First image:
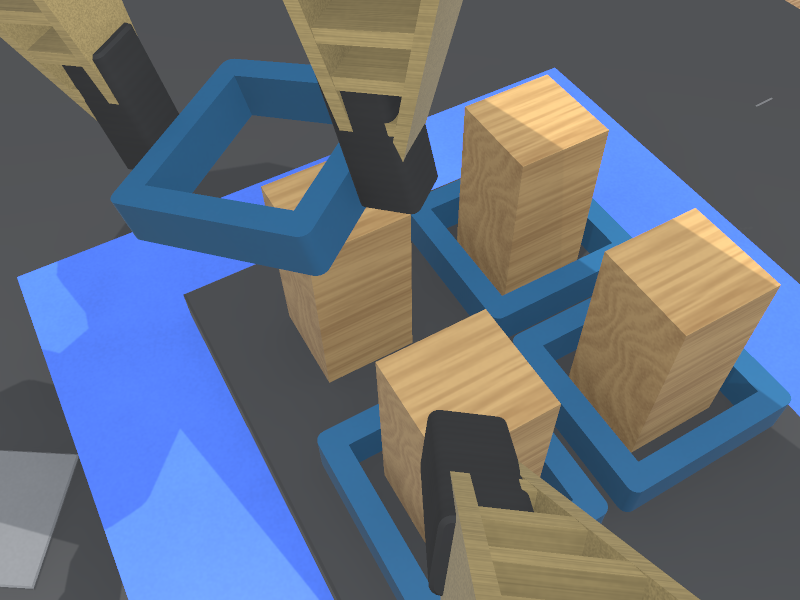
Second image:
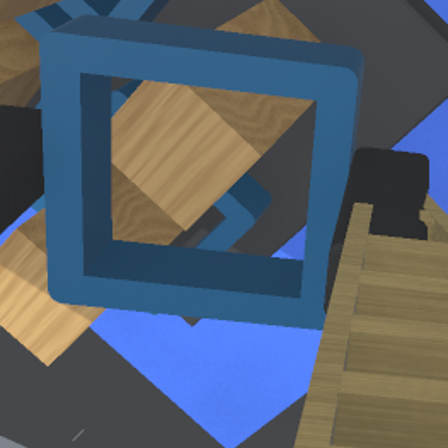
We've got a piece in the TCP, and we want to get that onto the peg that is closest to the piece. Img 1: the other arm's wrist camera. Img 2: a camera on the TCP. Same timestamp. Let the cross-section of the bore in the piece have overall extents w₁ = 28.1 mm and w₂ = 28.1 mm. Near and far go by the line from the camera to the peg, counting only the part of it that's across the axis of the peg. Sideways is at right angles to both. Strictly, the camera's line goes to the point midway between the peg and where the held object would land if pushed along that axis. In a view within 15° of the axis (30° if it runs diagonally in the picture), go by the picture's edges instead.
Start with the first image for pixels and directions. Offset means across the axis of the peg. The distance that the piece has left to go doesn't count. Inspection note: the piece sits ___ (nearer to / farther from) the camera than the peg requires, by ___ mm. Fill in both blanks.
Farther from, 2.9 mm
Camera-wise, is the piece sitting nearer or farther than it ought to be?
farther
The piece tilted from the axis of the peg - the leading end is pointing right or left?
Right
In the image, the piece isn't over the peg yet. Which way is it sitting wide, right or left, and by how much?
Left, 8.7 mm
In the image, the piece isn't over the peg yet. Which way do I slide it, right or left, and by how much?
Right, 8.7 mm
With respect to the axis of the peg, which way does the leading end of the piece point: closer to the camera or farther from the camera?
Closer
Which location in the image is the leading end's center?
[279, 176]
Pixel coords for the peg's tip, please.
[334, 200]
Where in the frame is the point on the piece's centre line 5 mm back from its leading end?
[269, 154]
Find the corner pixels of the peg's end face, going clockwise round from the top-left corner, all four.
[260, 186], [358, 148], [410, 214], [308, 258]
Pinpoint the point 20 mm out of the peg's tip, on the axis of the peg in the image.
[323, 107]
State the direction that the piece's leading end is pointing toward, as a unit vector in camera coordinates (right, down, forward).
[0.21, 0.62, 0.76]
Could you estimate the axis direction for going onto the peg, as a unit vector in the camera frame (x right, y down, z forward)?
[0.02, 0.61, 0.80]
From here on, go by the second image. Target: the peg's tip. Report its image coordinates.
[173, 149]
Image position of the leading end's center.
[216, 161]
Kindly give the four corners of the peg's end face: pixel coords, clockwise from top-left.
[161, 60], [261, 156], [185, 231], [90, 142]
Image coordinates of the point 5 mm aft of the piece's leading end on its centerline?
[205, 177]
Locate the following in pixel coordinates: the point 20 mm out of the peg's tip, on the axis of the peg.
[85, 221]
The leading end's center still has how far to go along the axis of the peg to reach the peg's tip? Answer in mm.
4.5 mm
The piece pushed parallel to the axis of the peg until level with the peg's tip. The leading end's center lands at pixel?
[231, 146]
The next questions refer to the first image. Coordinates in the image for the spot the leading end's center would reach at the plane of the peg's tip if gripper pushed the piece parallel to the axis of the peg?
[282, 195]
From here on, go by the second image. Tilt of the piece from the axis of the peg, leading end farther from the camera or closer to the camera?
Farther
